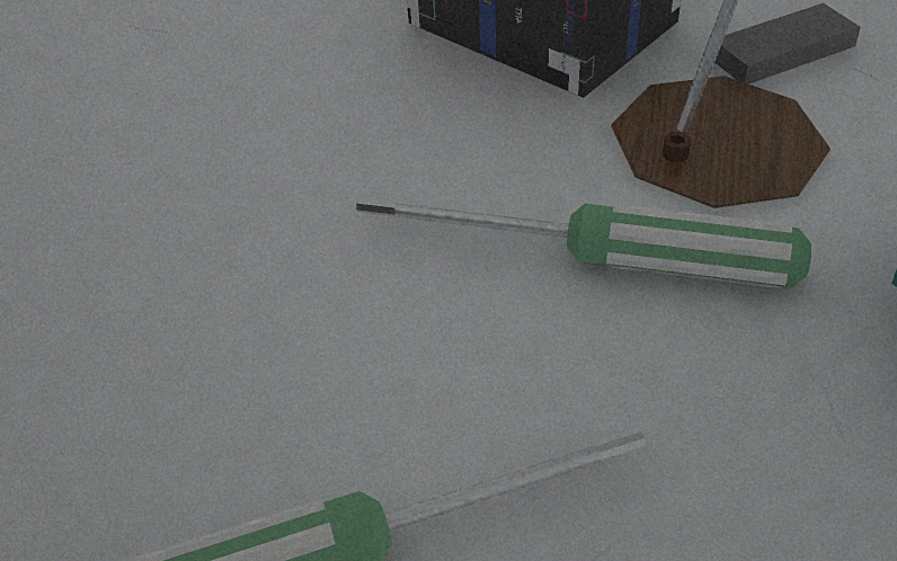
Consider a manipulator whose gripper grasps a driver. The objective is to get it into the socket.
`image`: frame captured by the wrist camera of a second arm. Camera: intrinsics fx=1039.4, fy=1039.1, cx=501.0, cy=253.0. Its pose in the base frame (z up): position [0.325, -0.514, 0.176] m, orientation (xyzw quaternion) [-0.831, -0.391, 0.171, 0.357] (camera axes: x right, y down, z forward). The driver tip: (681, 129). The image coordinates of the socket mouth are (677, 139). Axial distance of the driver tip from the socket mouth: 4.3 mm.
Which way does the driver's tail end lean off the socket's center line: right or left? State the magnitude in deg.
Right, 11 deg

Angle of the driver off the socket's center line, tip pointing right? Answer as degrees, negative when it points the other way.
-11

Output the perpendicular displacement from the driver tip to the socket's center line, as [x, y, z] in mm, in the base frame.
[-1.1, 0.3, 0.0]

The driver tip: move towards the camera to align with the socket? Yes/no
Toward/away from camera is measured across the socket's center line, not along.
No

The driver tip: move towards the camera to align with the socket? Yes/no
No

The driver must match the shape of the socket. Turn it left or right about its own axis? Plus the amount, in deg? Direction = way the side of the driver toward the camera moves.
Can't tell exactly from this view: probably between 24 deg left and 11 deg right. I'd look again from closer, or from another side.

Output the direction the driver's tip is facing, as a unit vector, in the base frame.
[-0.13, -0.14, -0.98]

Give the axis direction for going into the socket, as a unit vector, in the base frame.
[0.00, 0.00, -1.00]

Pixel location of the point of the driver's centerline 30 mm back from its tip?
(718, 32)

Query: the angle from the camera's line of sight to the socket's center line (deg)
53 deg

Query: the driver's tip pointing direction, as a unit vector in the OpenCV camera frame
[-0.18, 0.71, 0.68]

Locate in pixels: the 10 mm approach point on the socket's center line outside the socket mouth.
(682, 108)

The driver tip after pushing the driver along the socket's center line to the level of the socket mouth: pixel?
(680, 142)

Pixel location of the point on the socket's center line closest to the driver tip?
(679, 126)
